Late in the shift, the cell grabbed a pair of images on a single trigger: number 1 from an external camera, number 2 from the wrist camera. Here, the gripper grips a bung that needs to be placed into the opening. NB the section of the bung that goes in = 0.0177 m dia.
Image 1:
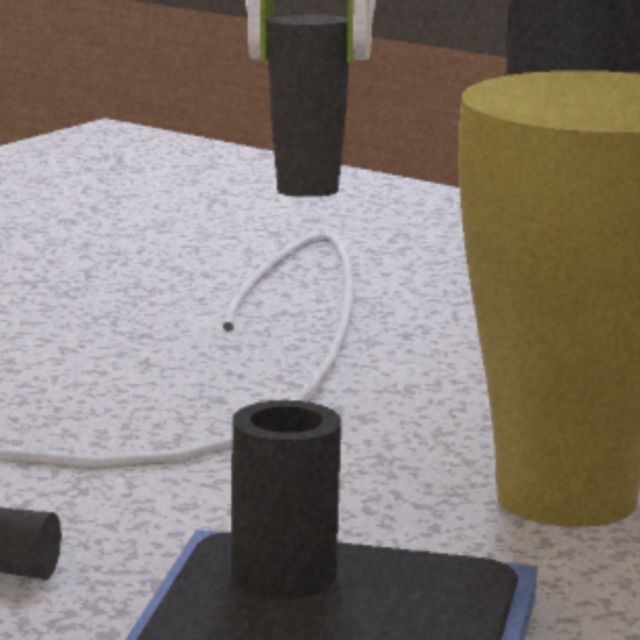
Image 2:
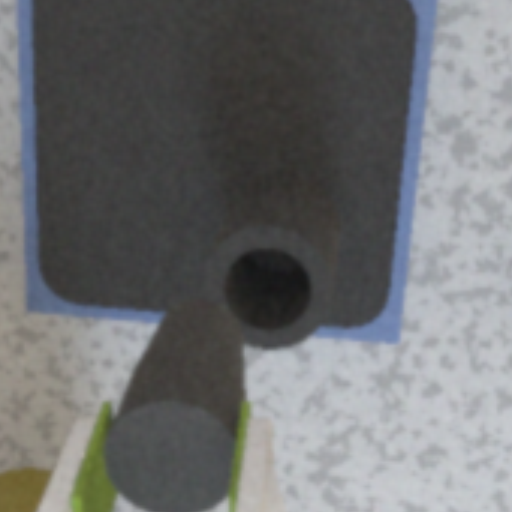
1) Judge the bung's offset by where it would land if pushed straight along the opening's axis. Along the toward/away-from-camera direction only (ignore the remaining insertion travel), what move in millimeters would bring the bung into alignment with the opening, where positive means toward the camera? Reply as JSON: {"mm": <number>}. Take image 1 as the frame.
{"mm": -14.5}
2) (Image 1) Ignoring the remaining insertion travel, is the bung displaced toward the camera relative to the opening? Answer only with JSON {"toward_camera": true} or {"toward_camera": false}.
{"toward_camera": true}
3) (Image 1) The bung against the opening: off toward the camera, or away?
toward the camera
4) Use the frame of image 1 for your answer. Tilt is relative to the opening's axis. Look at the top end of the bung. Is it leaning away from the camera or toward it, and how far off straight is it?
Away from the camera, 4 degrees
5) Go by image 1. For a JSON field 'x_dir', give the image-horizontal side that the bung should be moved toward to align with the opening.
left
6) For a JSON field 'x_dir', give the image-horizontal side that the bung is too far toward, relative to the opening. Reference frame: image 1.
right
